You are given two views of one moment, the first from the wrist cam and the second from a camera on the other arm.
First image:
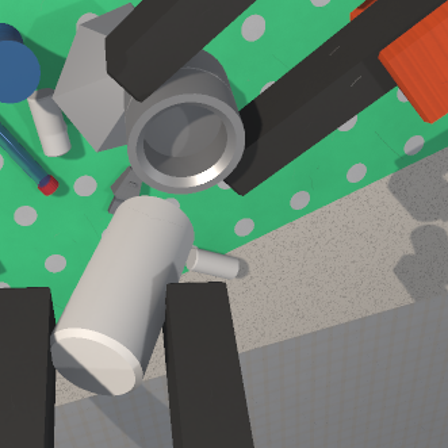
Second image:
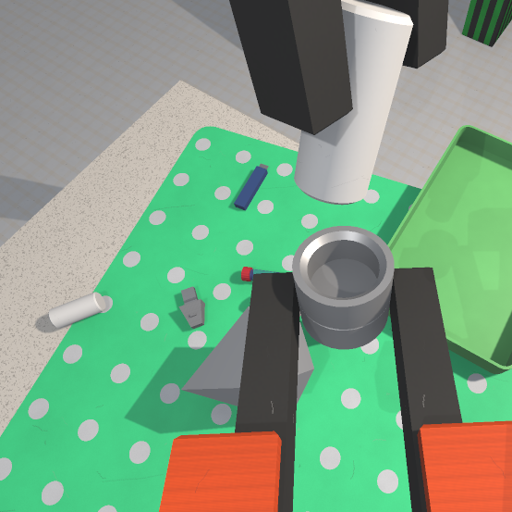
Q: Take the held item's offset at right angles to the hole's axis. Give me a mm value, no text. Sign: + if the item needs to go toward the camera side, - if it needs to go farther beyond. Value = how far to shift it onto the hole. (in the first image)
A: 9.9
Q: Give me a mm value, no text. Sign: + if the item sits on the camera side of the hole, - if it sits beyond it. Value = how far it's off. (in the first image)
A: -9.9
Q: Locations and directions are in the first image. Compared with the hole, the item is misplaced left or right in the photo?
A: Left
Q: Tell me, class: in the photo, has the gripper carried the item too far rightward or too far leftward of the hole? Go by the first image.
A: It has carried it too far leftward.
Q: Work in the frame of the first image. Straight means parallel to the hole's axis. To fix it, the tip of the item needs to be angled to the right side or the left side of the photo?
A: It needs to be angled to the left side.
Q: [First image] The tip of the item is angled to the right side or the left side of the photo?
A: It is angled to the right side.
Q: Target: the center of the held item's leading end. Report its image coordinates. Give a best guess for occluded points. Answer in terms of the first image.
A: [154, 226]
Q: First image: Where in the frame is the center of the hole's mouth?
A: [186, 147]
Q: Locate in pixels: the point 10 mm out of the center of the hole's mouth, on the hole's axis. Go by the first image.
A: [191, 173]
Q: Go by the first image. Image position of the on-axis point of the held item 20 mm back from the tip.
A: [127, 287]
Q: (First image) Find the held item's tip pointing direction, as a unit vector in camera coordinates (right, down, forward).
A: [0.32, -0.68, 0.66]
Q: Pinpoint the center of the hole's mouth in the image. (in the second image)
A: [343, 263]
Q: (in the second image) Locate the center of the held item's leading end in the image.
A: [330, 187]
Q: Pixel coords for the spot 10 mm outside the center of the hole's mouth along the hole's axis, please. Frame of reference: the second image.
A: [342, 238]
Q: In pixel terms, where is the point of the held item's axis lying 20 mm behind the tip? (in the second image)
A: [346, 110]
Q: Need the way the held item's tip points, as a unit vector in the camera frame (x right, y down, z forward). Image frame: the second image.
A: [-0.22, 0.78, 0.59]
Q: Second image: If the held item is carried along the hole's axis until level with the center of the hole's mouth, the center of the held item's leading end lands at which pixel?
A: [332, 225]
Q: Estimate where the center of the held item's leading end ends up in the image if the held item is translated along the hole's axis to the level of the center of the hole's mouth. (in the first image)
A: [150, 188]
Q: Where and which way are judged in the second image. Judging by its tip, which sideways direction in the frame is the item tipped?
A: Left
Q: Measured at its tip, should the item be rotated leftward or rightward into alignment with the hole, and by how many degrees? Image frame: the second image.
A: Rightward, 14°
